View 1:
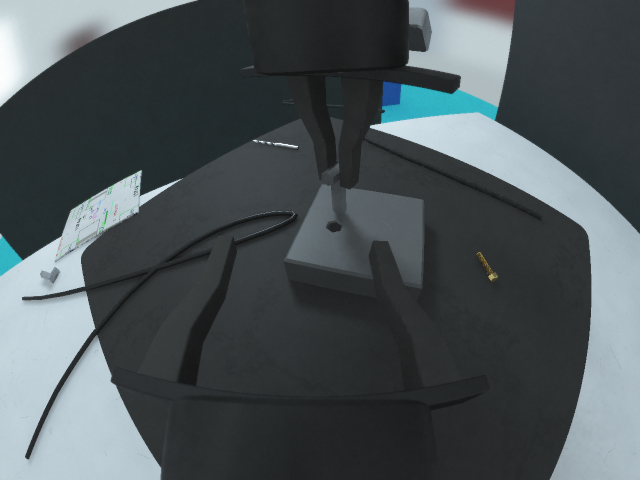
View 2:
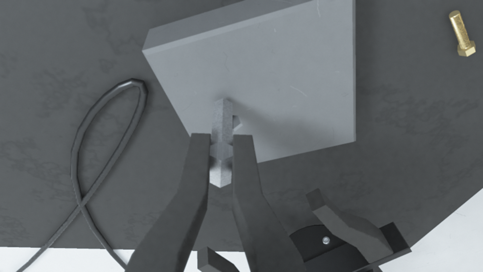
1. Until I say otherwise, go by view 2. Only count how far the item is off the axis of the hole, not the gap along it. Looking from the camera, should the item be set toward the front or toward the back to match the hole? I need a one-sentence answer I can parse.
It should be set toward the back.

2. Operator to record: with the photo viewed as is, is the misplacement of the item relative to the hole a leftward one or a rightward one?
Leftward

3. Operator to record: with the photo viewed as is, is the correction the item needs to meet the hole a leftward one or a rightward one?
Rightward

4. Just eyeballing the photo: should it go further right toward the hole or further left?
It should go further right.

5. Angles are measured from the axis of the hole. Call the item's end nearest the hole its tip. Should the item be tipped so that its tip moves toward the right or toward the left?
Its tip should move toward the left.

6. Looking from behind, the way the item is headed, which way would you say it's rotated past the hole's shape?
Clockwise.
